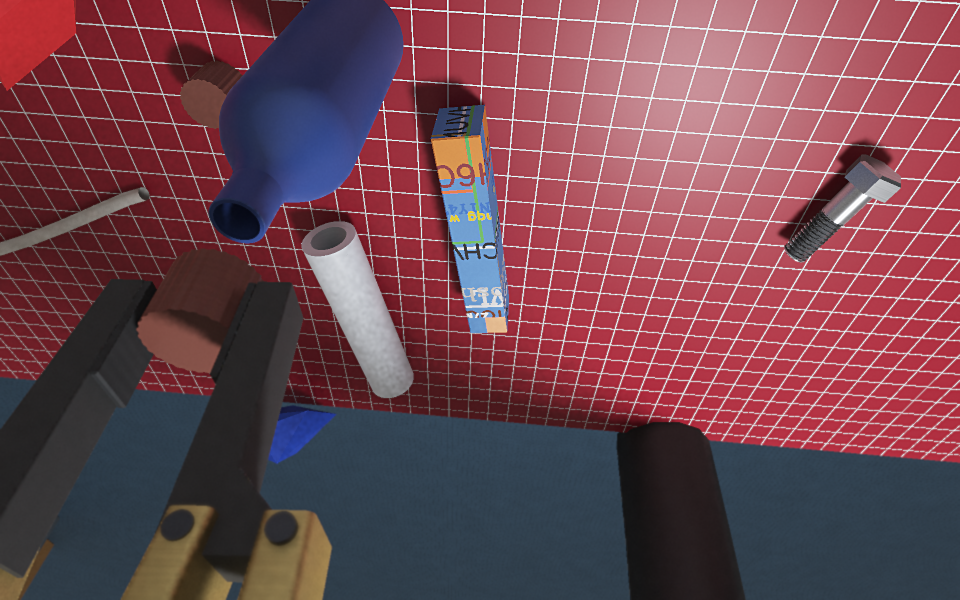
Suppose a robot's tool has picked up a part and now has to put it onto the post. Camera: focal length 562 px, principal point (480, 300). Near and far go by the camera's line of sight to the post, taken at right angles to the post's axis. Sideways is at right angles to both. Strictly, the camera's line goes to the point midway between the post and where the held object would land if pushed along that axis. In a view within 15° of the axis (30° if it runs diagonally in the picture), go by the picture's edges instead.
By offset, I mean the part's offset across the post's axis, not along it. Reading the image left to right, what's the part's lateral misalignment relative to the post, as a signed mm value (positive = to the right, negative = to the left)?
+4 mm

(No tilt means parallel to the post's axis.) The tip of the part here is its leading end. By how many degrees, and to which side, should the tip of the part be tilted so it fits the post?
4° to the right

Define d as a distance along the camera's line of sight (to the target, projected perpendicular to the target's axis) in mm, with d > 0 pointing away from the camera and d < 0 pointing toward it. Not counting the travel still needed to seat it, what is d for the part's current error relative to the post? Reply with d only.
4

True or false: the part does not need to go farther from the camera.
True
